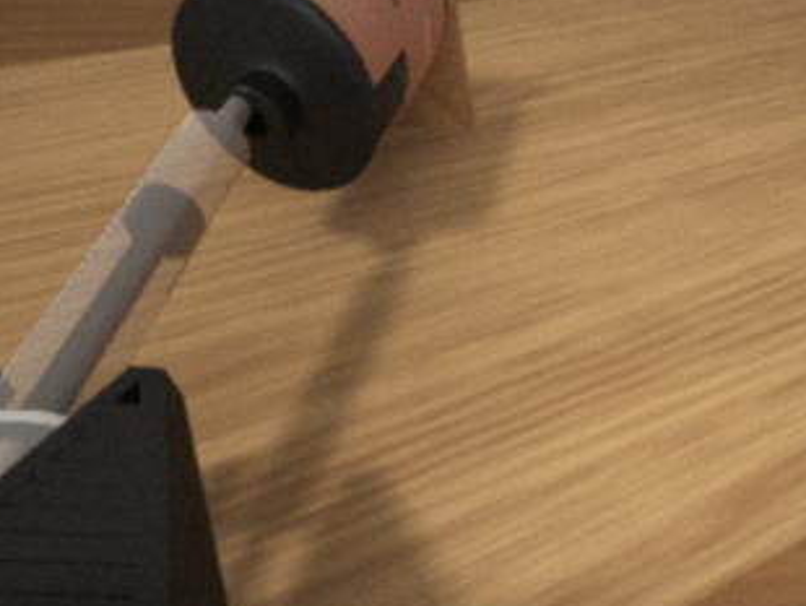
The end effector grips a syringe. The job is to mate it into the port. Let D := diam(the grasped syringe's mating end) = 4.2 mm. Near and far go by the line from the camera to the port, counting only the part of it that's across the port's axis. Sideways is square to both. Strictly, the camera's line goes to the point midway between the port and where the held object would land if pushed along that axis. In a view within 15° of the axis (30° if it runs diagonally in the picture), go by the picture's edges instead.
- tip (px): (240, 106)
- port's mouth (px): (253, 123)
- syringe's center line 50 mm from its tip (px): (122, 288)
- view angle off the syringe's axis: 36°
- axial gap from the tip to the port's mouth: 2.5 mm
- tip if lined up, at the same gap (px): (248, 128)
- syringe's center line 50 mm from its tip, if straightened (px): (86, 254)
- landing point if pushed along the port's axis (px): (245, 101)
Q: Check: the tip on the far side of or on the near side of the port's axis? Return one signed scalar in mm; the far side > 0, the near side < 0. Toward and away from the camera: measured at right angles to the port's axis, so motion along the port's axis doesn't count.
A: -2.2
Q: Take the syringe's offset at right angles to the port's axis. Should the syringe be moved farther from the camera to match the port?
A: Yes
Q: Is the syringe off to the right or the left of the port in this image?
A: The left
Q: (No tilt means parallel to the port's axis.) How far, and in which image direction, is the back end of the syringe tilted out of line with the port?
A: 6° to the right
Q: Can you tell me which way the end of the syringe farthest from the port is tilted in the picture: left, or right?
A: Right
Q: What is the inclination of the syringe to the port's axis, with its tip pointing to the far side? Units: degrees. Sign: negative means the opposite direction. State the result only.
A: -2
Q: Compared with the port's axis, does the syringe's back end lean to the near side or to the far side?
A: far side
